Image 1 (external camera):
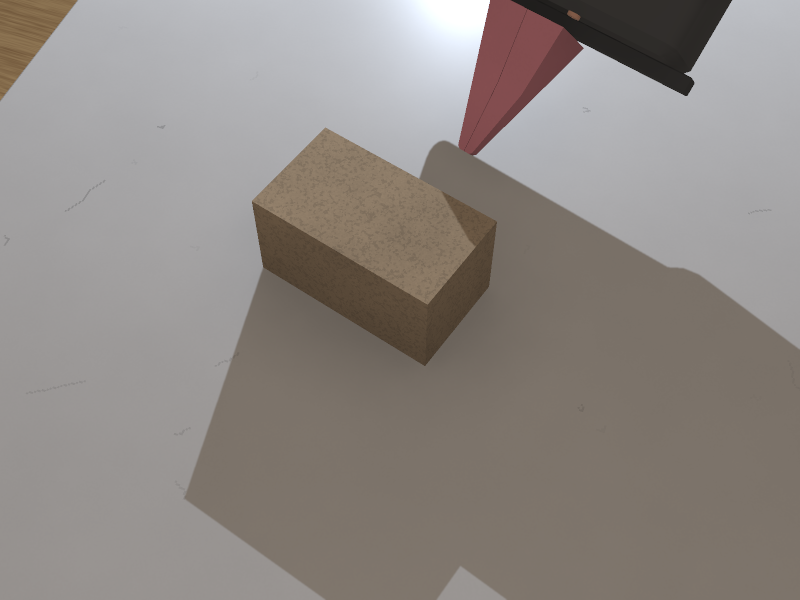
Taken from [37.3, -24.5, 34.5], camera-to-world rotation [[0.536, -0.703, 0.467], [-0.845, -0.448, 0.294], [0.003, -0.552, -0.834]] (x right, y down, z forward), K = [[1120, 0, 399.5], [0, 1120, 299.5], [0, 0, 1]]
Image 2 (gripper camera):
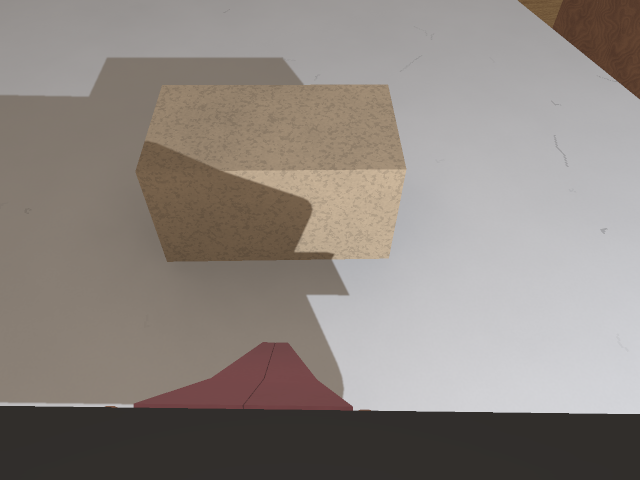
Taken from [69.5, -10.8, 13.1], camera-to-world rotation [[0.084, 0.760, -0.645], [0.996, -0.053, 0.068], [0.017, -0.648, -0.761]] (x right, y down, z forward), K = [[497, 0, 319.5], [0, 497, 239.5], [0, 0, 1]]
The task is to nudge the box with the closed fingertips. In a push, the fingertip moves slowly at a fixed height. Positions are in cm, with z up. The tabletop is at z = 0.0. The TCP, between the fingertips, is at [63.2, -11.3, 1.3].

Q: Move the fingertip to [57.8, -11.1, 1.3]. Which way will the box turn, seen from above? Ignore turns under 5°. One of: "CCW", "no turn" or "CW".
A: no turn
